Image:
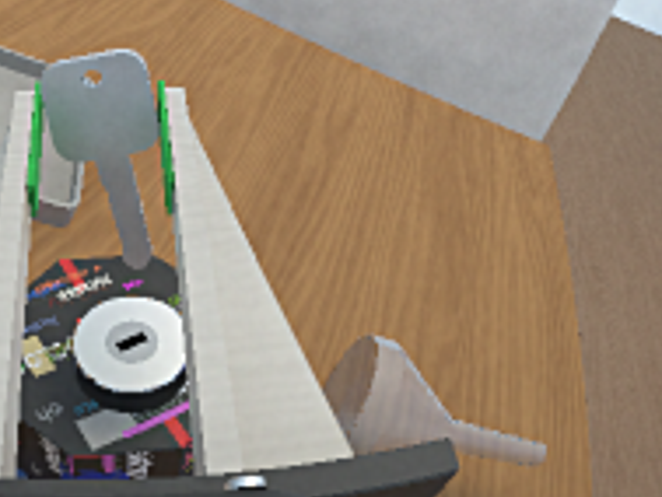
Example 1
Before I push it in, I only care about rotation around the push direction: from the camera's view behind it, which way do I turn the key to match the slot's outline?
Counterclockwise

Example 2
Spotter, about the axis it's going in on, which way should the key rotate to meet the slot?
Counterclockwise

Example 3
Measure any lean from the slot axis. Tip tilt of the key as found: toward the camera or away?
As found, the tip is tilted 27° toward the camera.

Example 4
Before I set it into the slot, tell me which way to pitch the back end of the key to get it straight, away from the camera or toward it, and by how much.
Toward the camera by 27°

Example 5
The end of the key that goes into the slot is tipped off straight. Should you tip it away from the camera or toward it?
away

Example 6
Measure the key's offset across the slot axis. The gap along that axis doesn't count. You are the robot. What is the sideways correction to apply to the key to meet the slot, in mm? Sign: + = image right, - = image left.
-1.5 mm

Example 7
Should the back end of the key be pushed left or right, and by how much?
Right, 12°

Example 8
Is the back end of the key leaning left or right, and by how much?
Left, 12°

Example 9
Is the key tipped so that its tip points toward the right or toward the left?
Its tip points toward the right.
